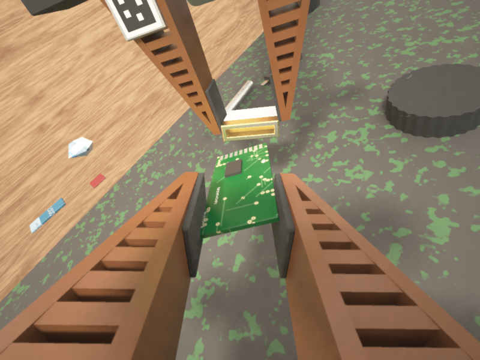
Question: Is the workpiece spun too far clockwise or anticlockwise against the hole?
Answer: anticlockwise
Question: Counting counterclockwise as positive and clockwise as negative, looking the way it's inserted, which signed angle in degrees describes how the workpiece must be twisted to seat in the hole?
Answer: -11°
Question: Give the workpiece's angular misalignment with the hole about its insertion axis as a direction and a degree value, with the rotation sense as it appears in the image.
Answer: anticlockwise 11 deg
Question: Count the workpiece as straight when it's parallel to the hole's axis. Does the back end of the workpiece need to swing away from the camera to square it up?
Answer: Yes
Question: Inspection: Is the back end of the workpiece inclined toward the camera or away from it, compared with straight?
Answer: The back end is inclined 3° toward the camera.
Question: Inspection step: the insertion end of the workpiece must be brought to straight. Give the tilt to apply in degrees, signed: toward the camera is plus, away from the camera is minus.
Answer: 3°
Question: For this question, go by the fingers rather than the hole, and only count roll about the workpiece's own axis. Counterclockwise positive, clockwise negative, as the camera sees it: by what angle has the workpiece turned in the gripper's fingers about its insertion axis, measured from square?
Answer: 20°
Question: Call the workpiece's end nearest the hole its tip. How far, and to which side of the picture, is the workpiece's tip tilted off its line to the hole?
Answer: 5° to the left
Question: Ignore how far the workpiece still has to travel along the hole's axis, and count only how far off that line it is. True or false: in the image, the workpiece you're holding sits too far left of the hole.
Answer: True
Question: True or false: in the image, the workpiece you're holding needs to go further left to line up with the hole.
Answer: False
